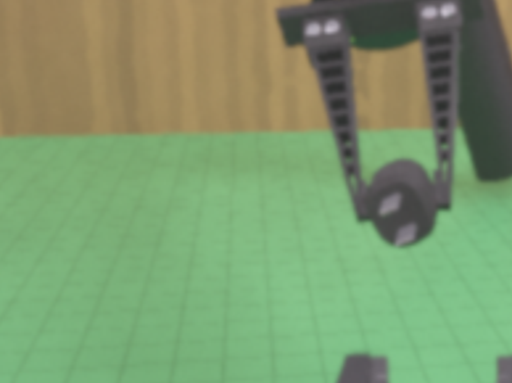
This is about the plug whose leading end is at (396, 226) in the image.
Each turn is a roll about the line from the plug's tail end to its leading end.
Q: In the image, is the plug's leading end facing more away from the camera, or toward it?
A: toward
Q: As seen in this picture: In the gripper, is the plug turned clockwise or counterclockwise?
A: counterclockwise
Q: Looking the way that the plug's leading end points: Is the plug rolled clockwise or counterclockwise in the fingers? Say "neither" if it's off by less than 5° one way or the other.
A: clockwise
